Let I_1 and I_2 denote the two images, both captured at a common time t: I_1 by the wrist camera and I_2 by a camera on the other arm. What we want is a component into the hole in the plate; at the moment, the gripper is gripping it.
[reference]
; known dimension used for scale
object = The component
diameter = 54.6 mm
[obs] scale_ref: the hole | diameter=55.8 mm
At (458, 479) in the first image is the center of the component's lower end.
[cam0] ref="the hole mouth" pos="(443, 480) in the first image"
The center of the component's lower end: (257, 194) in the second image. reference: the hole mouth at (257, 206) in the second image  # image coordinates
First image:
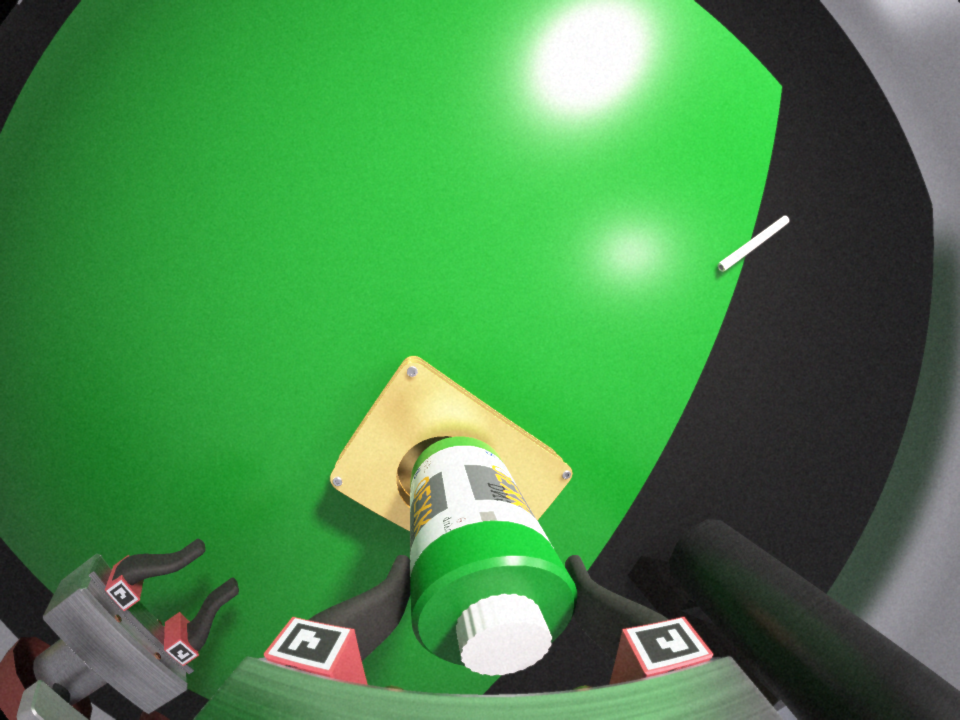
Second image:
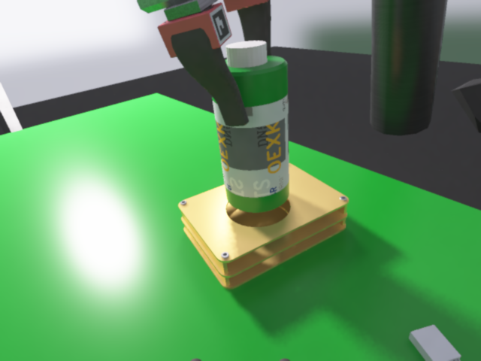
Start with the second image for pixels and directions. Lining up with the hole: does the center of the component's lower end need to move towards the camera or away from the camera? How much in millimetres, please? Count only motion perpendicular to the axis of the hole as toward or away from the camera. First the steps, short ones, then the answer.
The second image: leading end at (257, 194), hole at (257, 206)
The first image: leading end at (458, 479), hole at (443, 480)
Let g be the gap along the axis, d the offset away from the second image's camera, and s the offset to the right in the second image
s ≈ 0.5 mm
In the second image it looks 9.7 mm out along the axis: 0.81 g + 0.59 d = 9.7
In the first image it looks 8.4 mm across the axis (right is positive): 0.97 d + 0.26 s = 8.4
Solving: g = 5.8 mm, d = 8.5 mm
Answer: 8.5 mm towards
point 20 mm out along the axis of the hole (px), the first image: (446, 496)
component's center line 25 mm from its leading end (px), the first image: (463, 500)
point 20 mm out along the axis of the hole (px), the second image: (256, 186)
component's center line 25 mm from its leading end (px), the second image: (255, 170)
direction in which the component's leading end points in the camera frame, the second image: [0.09, 0.85, 0.52]
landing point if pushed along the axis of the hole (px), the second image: (258, 200)
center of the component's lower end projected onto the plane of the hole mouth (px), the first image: (457, 475)
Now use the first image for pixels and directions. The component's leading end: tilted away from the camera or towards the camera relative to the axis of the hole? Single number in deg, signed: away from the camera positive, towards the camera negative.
1
